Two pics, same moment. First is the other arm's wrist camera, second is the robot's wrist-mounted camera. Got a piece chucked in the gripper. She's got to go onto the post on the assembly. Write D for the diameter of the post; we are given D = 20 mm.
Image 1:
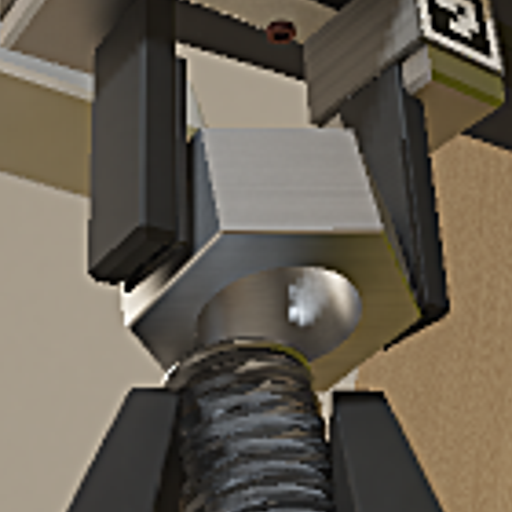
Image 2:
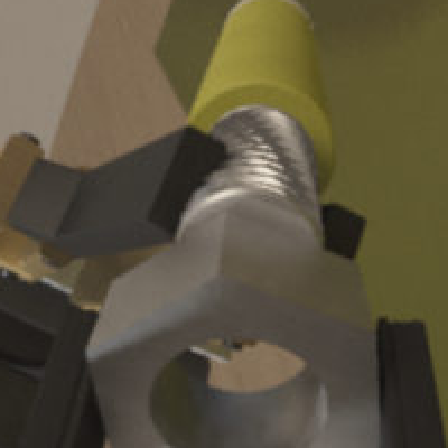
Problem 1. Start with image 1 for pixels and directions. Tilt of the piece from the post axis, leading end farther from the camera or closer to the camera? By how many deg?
closer, 1°

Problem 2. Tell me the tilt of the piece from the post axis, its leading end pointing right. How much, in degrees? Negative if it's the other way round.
-1

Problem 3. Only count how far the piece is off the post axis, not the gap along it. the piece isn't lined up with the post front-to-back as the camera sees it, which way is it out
forward, toward the camera

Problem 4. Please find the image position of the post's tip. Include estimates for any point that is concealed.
[235, 379]

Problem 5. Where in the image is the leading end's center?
[278, 322]

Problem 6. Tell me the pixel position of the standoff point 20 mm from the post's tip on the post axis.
[211, 258]

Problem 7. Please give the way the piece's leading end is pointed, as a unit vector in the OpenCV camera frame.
[0.19, 0.84, -0.51]

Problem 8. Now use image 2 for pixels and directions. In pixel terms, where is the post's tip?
[248, 257]

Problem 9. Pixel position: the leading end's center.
[241, 332]

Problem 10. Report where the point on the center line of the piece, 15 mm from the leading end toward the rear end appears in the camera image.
[238, 400]

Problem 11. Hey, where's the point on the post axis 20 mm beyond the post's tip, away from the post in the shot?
[240, 344]

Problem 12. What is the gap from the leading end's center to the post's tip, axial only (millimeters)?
0.6 mm

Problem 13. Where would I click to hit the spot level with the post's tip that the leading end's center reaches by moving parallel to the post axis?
[242, 330]

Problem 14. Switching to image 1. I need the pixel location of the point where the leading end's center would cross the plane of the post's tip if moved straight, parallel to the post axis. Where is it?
[279, 326]

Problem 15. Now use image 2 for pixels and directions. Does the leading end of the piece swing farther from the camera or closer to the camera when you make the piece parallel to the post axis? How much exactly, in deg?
closer, 1°

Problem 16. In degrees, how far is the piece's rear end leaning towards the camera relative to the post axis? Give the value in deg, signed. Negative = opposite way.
1
